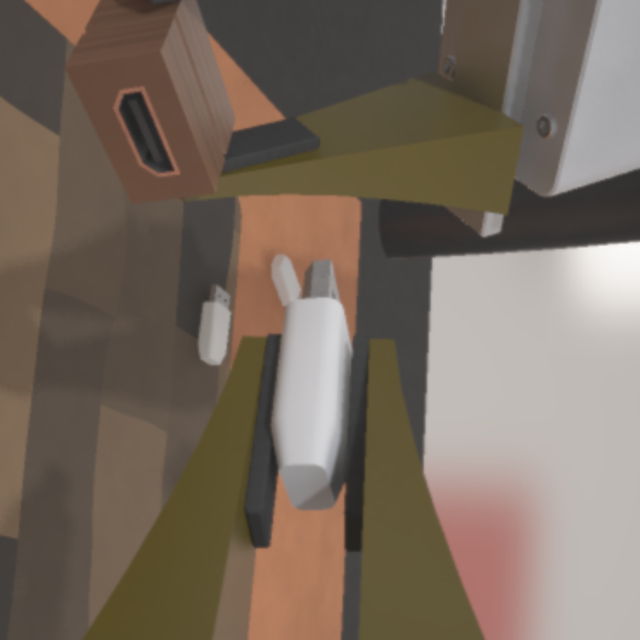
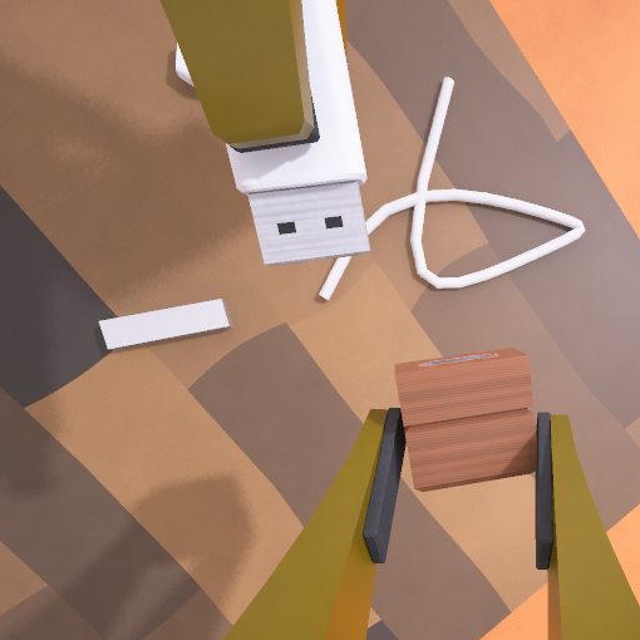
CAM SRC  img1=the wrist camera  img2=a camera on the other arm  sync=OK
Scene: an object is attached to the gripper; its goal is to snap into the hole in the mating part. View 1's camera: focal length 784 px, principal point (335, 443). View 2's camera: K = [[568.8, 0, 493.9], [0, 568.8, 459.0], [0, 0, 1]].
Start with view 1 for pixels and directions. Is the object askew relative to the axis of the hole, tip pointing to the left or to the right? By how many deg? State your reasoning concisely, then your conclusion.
Tip at (324, 292)
30 mm back along its center line: (311, 446)
If it were straight, that would be at (305, 445)
The difference has a component of 6.5 px to the right
At about 7.17 px/mm, that's 6.5 / 7.17 = 0.9 mm
Its back end leans asin(0.9 / 30) = 2° that way, so its tip points to the left
Answer: Left, 2 deg
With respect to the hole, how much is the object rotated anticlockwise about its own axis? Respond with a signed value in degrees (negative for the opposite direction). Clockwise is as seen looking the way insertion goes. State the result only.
-3
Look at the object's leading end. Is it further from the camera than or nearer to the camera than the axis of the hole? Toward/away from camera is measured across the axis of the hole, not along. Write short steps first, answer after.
View 1: tip at (324, 292), hole at (144, 134)
View 2: tip at (320, 259), hole at (458, 359)
Let g be the gap along the axis, d the offset away from view 1's camera, and s the offset to the right in view 1
s ≈ 33.4 mm
In view 1 it looks 9.9 mm out along the axis: 0.6 g + 0.78 d - 0.16 s = 9.9
In view 2 it looks 15.9 mm out along the axis: 0.99 g + 0.05 d - 0.11 s = 15.9
Solving: g = 19.5 mm, d = 4.5 mm
Answer: Further
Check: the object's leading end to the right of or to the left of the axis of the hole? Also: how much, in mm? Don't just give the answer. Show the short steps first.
Tip at (324, 292), hole at (144, 134)
Gap along the axis ≈ 19.5 mm
Pushed straight in, it lands at (334, 214)
Its miss has a component of 202.7 px to the right
Scale that way ≈ 6.07 px/mm
Offset = 202.7 / 6.07 = 33.4 mm
Answer: Right, 33.4 mm
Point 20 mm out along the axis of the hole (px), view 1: (114, 214)
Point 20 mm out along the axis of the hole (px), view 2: (443, 253)
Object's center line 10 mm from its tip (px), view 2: (303, 180)
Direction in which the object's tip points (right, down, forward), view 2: [0.12, 0.94, 0.32]
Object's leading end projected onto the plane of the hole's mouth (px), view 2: (347, 397)
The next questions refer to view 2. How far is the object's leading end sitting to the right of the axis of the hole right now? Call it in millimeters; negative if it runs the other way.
-19.4
